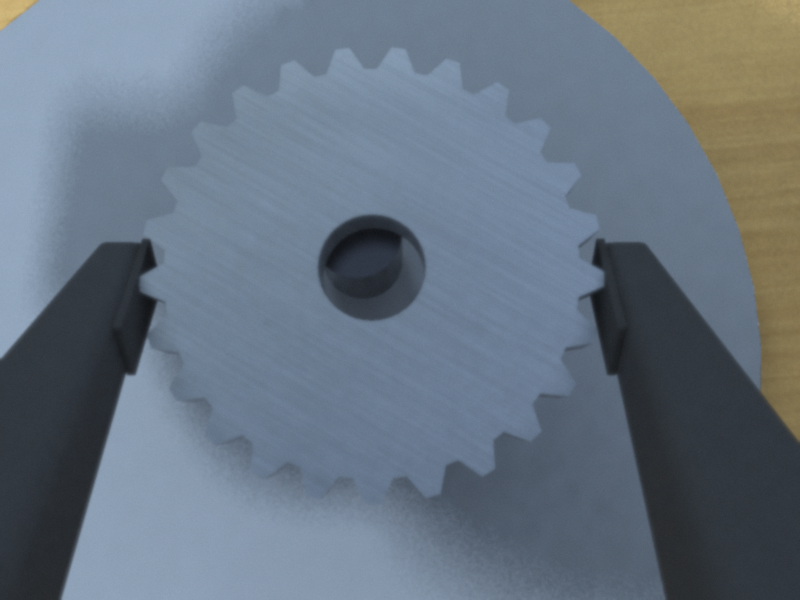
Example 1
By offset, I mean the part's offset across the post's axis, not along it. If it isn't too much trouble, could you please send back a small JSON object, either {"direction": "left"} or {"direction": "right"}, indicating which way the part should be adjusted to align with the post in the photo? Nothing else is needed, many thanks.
{"direction": "left"}
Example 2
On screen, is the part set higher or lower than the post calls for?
lower
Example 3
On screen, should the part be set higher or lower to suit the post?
higher
